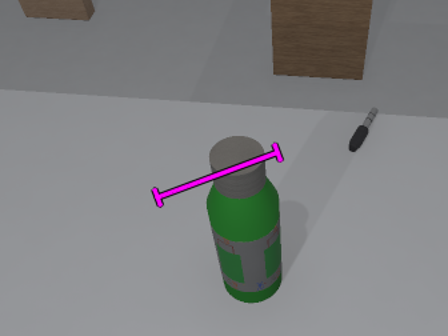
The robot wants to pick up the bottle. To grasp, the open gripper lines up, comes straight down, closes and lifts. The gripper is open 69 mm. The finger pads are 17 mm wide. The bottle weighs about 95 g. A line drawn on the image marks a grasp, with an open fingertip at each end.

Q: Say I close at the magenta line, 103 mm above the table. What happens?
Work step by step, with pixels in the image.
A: Open fingertips: (157, 197) and (277, 152)
Way in: clear.
The fingers overlap it by 16 mm from their tips.
Width at the pads: 29 mm
Once gripped, the pads press on it head-on.
Weight: about 95 g
Center of mass: (246, 232), 7 mm horizontally from the middle of where it's gripped
The pads can hold that.
Answer: It's held firmly, and lifts cleanly.
